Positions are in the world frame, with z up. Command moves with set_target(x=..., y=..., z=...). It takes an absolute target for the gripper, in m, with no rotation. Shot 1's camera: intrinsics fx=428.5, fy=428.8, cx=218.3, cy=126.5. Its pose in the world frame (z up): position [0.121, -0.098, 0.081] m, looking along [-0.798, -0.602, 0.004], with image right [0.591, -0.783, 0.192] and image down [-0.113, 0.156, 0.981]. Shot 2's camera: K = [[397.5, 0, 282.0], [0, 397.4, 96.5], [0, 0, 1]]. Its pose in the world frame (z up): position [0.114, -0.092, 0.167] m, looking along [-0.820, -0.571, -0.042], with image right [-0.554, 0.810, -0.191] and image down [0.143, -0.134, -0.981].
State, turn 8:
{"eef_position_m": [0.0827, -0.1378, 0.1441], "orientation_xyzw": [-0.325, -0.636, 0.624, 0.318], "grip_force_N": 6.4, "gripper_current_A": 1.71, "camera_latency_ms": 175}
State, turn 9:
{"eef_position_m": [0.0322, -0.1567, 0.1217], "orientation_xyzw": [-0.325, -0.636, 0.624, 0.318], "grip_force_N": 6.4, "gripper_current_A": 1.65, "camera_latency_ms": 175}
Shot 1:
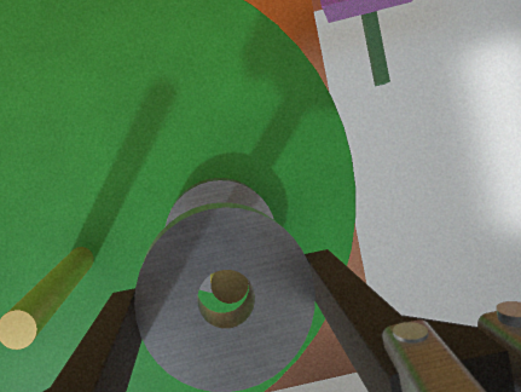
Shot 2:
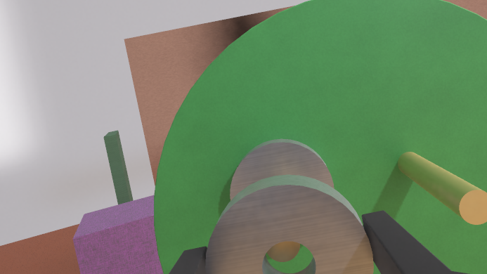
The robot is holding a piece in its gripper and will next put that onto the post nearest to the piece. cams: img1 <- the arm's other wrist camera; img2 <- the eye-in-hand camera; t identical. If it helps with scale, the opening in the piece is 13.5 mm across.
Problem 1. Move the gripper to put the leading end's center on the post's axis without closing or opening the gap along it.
set_target(x=0.0332, y=-0.1582, z=0.1225)
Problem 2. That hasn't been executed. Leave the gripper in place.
set_target(x=0.0322, y=-0.1567, z=0.1217)
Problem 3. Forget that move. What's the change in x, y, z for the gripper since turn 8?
[-0.0505, -0.0189, -0.0224]
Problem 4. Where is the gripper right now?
[0.0322, -0.1567, 0.1217]
